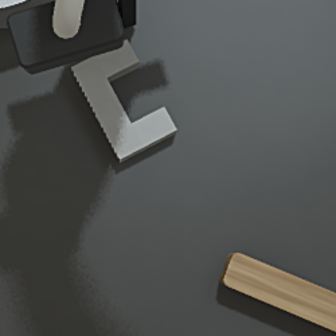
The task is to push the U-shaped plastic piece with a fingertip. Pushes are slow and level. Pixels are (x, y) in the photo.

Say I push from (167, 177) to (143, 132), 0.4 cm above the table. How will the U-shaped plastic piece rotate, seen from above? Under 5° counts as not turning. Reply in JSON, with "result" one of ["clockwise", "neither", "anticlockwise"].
{"result": "neither"}
